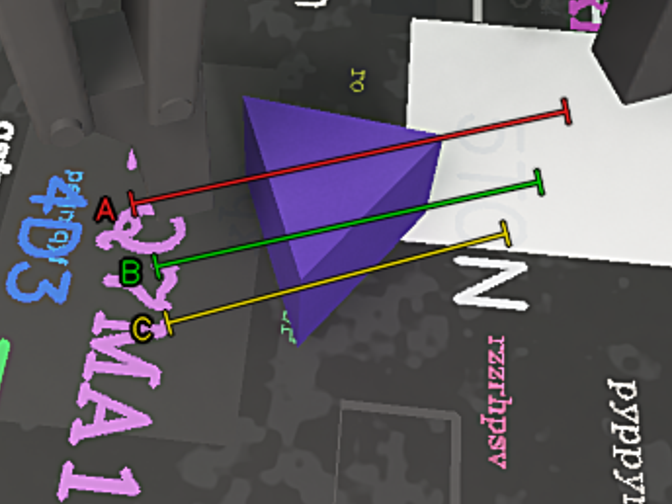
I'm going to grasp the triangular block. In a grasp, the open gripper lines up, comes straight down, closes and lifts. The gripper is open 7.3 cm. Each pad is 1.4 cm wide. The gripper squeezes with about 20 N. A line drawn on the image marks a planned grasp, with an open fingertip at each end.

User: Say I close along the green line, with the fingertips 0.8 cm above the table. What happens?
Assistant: It's held firmly, and lifts cleanly.
